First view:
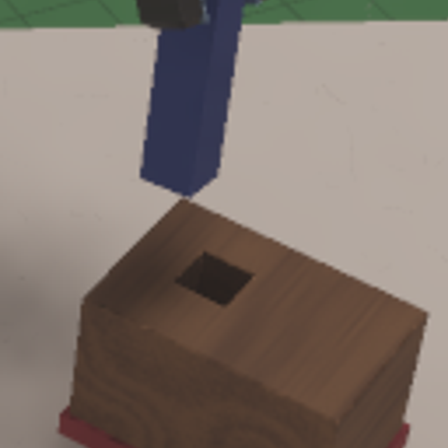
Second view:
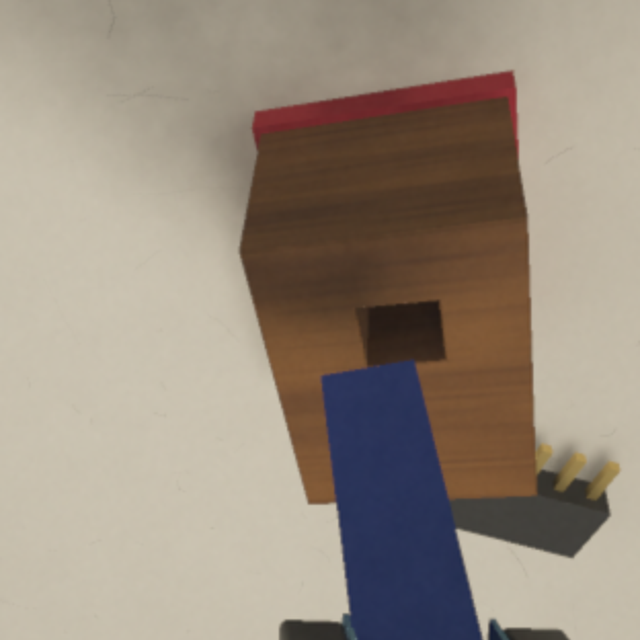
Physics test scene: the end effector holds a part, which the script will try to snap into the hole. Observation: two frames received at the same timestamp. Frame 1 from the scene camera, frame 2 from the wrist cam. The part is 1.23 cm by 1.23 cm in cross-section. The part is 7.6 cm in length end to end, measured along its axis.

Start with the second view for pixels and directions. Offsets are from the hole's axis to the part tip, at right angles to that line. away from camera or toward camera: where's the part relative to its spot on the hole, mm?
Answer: toward camera, 10 mm
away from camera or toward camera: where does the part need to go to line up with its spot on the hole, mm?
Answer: away from camera, 10 mm
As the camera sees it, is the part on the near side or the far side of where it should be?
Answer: the near side
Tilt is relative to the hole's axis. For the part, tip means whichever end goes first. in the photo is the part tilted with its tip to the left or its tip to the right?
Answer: left
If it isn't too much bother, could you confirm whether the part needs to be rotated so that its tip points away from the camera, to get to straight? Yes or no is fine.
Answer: No
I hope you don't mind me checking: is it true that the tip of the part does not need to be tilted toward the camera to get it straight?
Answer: No
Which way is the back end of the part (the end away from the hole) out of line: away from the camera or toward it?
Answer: Toward it
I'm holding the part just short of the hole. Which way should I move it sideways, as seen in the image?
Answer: Right.
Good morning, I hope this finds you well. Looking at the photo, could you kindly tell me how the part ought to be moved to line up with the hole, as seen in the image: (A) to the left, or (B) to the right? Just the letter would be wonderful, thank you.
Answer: B
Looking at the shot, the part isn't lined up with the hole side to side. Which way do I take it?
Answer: Right
